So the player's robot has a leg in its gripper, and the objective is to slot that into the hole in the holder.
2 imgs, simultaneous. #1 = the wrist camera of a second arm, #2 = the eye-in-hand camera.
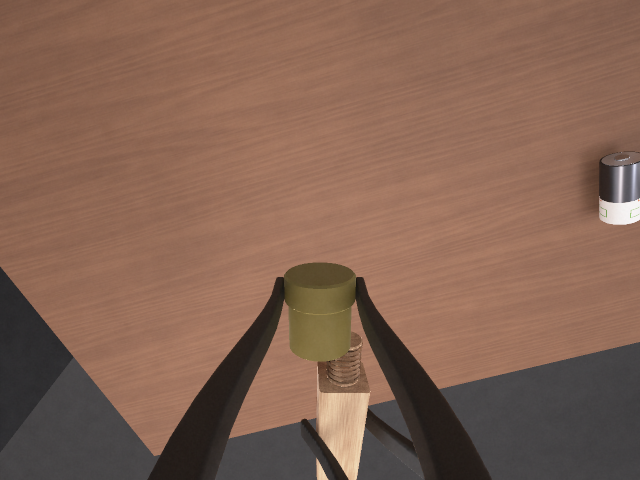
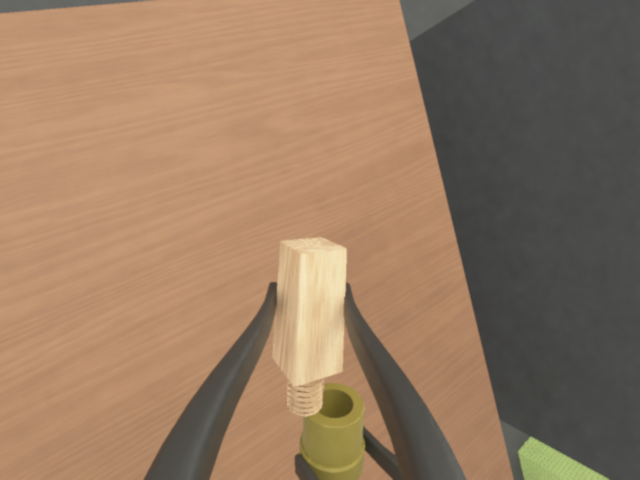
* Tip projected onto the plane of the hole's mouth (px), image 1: (345, 337)
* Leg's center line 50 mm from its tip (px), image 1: (338, 427)
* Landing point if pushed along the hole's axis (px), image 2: (304, 405)
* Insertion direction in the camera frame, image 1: [0.00, -0.97, -0.25]
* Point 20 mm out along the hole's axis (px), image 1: (319, 383)
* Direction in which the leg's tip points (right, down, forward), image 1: [0.05, -0.96, -0.27]
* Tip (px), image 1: (345, 338)

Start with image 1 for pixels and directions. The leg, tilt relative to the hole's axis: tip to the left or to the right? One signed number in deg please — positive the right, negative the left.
3
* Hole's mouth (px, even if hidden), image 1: (319, 344)
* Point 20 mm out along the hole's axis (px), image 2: (335, 364)

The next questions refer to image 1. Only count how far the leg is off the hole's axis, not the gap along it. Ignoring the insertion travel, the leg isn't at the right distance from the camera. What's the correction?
Bring it closer to the camera.

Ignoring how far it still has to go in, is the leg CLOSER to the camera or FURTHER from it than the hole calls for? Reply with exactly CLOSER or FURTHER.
FURTHER
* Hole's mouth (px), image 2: (333, 402)
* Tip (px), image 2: (304, 404)

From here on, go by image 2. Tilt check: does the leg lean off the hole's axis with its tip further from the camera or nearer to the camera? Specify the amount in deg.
Nearer, 3 degrees

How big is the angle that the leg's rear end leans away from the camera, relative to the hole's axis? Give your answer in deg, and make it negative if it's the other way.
3

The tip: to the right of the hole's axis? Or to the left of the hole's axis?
Left
